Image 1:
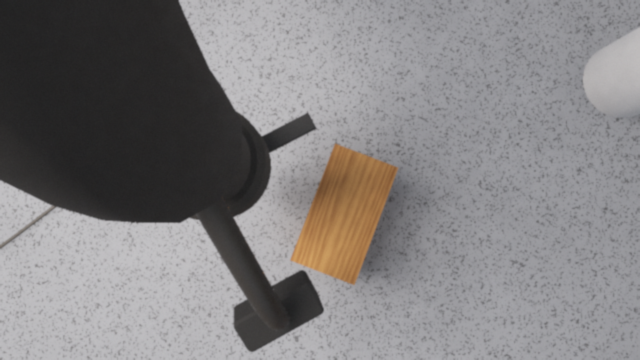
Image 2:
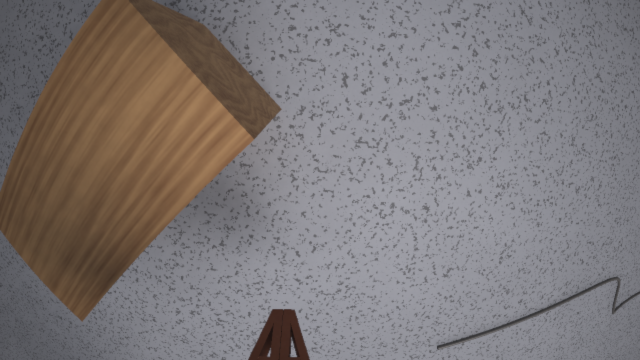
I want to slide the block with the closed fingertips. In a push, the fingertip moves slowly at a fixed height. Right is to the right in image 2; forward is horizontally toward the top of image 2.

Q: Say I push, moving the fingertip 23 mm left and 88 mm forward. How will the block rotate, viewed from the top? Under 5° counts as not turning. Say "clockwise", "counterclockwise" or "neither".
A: counterclockwise

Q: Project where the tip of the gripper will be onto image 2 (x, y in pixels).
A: (197, 81)
